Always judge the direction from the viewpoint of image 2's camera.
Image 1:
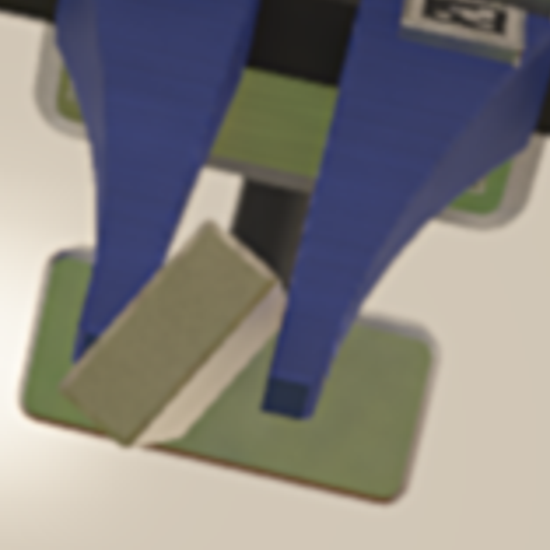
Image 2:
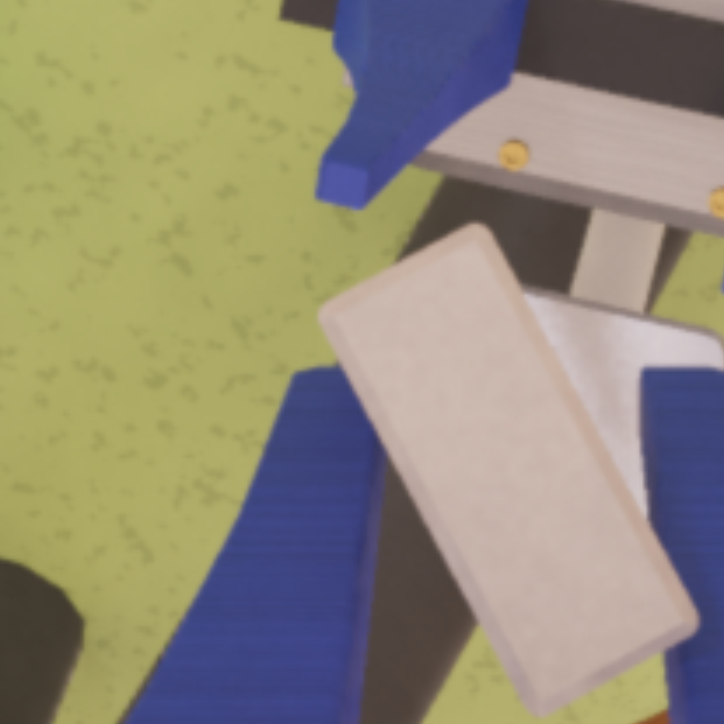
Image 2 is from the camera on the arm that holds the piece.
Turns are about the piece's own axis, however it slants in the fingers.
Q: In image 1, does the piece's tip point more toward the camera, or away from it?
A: toward
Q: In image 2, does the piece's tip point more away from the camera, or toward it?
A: away
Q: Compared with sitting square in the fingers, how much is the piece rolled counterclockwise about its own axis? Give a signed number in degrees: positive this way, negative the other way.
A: 28.5
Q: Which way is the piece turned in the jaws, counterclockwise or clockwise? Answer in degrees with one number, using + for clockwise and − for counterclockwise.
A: -28.5
